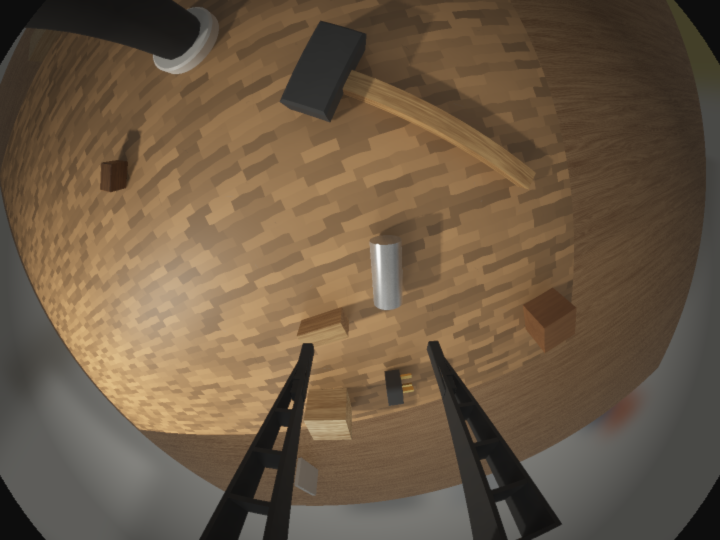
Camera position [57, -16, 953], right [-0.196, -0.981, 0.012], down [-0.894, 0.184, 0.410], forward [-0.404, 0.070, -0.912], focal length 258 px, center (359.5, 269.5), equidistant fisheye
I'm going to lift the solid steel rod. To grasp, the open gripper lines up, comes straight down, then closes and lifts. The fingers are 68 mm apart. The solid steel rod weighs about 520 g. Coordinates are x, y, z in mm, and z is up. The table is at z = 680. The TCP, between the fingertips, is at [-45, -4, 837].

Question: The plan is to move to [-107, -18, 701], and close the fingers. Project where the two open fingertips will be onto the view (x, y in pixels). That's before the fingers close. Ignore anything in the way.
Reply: [357, 307] and [415, 306]

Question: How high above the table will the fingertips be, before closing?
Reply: 21 mm

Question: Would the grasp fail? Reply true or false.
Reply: true

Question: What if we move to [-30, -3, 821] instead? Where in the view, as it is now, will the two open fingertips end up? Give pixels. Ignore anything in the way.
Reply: [309, 313] and [419, 311]

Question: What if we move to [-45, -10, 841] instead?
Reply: [322, 350] and [438, 347]

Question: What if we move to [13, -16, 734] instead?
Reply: [327, 212] and [406, 212]

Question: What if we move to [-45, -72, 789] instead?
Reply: [412, 289] and [493, 286]

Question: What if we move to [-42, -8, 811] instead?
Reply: [323, 318] and [423, 316]

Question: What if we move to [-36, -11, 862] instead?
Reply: [315, 365] and [449, 361]

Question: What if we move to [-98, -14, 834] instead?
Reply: [350, 395] and [442, 390]
